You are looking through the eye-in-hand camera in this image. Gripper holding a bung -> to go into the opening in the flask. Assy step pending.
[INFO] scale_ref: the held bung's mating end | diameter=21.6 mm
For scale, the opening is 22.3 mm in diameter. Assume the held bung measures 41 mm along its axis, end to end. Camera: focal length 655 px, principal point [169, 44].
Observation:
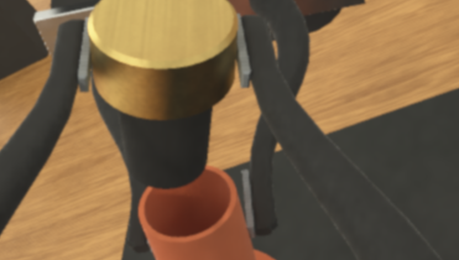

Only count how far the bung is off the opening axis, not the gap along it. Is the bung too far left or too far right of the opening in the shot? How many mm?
Left, 1.1 mm

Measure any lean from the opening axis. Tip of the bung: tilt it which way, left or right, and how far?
12° to the right

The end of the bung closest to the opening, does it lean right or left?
It leans left.

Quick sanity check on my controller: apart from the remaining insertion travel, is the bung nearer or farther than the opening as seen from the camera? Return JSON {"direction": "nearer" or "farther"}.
{"direction": "farther"}

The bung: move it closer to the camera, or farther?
Closer

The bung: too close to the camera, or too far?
Too far

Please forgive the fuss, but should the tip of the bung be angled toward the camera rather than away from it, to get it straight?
Yes
